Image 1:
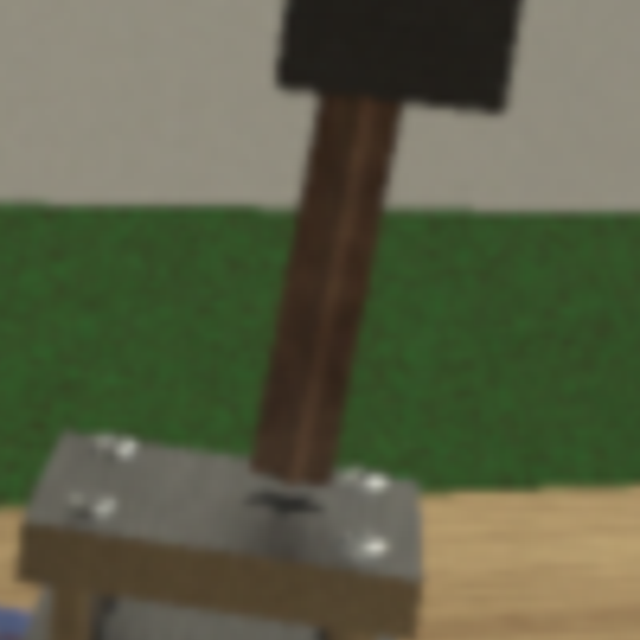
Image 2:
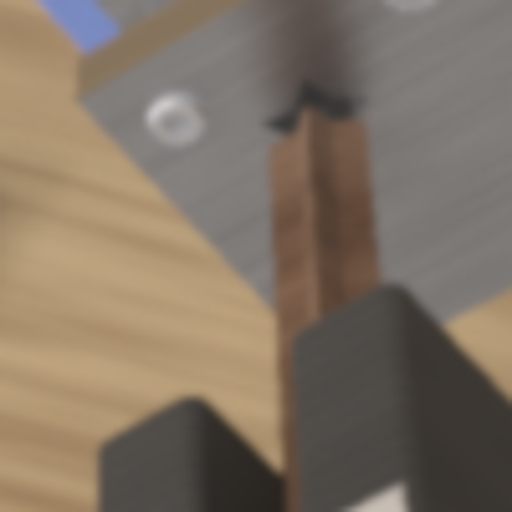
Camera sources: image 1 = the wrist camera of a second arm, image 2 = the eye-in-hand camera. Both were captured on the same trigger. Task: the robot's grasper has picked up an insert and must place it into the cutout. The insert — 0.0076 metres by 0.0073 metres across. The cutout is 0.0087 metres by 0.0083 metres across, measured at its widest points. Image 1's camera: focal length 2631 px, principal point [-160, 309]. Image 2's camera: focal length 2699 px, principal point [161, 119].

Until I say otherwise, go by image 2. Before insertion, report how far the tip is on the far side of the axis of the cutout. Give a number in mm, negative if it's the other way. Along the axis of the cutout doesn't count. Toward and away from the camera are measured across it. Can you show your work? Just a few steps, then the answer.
Image 2: tip at [321, 142], cutout at [320, 123]
Image 1: tip at [288, 477], cutout at [284, 502]
Let g be the gap along the axis, d the offset away from image 2's camera, and s the offset to the right in image 2
s ≈ 0.0 mm
In image 2 it looks 1.4 mm out along the axis: 0.6 g + 0.8 d = 1.4
In image 1 it looks 2.3 mm out along the axis: 0.96 g + 0.14 d - 0.24 s = 2.3
Solving: g = 2.4 mm, d = -0.1 mm
Final answer: -0.1
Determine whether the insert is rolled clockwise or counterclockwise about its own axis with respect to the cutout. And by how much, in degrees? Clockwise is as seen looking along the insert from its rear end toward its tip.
2 degrees counterclockwise
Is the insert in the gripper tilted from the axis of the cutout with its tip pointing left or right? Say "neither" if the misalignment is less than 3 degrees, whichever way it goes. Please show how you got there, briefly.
Tip at [321, 142]
10 mm back along its center line: [327, 219]
If it were straight, that would be at [328, 225]
The difference has a component of 0.7 px left
At about 13.9 px/mm, that's 0.7 / 13.9 = 0.1 mm
Its rear end leans asin(0.1 / 10) = 1° that way, so its tip points right
Final answer: neither
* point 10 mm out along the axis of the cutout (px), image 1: [298, 399]
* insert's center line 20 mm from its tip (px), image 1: [327, 272]
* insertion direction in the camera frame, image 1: [-0.09, 0.97, 0.22]
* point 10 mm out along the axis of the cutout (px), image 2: [327, 205]
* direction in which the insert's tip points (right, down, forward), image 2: [0.01, -0.55, 0.83]
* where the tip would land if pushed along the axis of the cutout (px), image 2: [320, 123]
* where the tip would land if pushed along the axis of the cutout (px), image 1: [285, 502]
